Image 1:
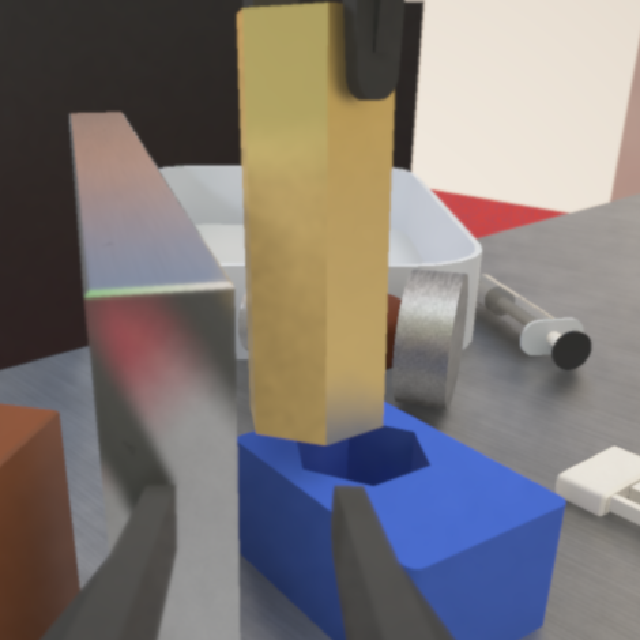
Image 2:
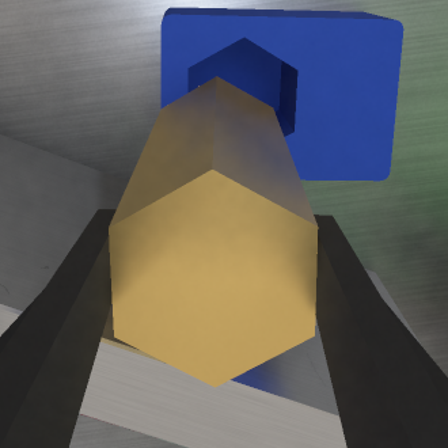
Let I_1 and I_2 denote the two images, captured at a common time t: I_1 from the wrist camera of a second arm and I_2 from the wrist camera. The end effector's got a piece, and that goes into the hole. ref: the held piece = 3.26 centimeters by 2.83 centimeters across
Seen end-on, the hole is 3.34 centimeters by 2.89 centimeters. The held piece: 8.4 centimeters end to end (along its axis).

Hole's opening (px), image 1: [360, 449]
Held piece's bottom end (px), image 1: [314, 415]
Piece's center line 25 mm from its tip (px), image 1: [314, 309]
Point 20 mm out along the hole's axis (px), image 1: [365, 370]
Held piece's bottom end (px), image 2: [217, 139]
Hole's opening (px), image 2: [242, 100]
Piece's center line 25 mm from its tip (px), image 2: [216, 166]
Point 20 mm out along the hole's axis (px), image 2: [249, 116]
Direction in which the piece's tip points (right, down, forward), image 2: [0.01, -0.25, 0.97]
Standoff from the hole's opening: 8.4 mm
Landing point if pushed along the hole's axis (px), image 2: [215, 132]
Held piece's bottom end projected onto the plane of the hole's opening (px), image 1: [313, 447]
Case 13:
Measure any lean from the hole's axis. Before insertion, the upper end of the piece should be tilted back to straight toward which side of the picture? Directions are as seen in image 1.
Right
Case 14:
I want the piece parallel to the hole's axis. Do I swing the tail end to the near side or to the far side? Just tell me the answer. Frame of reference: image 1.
Near side
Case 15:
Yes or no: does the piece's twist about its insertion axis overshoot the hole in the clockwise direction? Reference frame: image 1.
No
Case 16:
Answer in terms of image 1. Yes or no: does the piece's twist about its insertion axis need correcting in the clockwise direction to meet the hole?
Yes
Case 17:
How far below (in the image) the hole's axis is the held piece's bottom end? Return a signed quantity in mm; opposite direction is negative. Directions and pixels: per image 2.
8.5
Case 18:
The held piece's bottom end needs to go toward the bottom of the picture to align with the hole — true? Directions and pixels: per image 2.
No
